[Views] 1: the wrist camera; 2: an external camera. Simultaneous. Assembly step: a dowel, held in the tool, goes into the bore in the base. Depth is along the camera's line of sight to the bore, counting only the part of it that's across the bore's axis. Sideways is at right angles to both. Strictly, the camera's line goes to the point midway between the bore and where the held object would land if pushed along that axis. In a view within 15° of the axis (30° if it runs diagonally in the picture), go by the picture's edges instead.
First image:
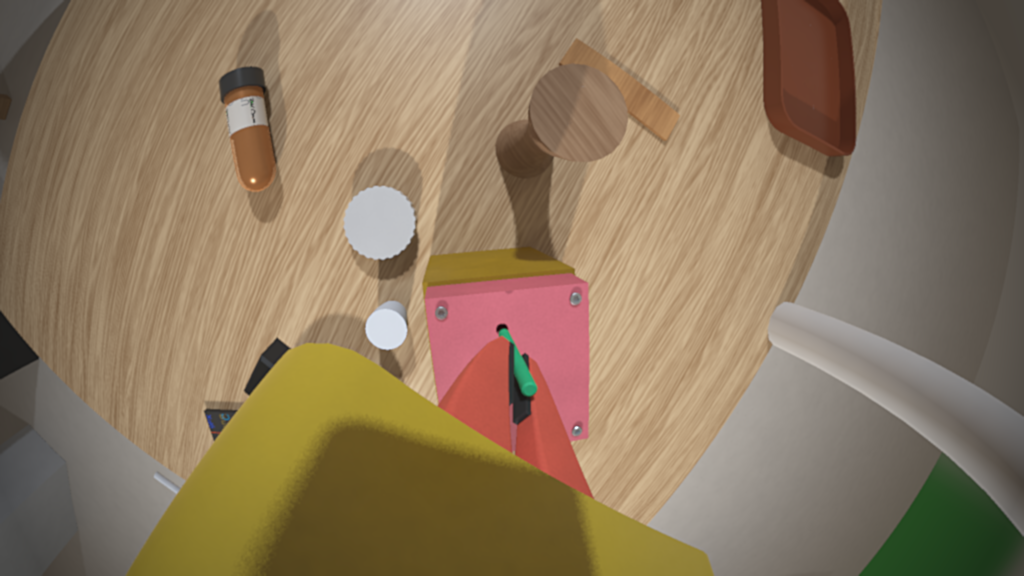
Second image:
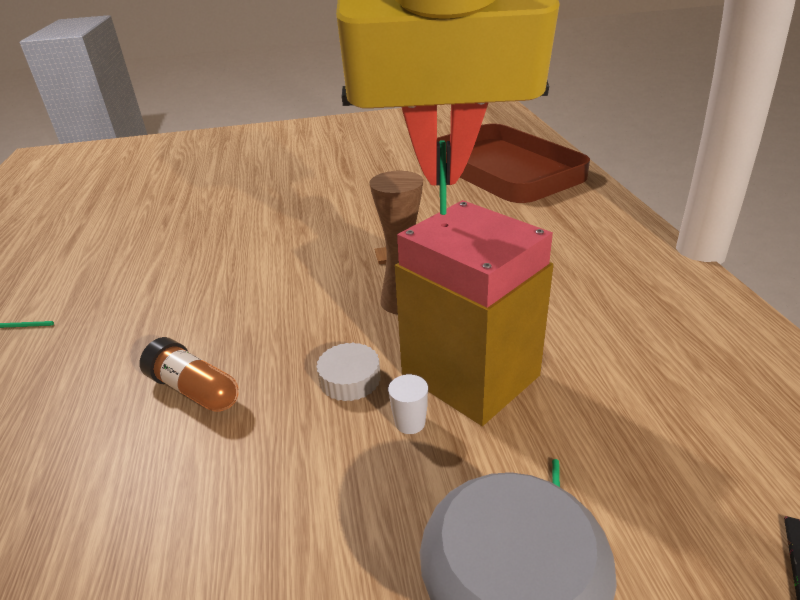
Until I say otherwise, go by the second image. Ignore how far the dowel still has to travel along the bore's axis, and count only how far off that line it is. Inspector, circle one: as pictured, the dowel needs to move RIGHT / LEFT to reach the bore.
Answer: Right
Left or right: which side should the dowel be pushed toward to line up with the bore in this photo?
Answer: right
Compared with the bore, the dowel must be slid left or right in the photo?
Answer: Right
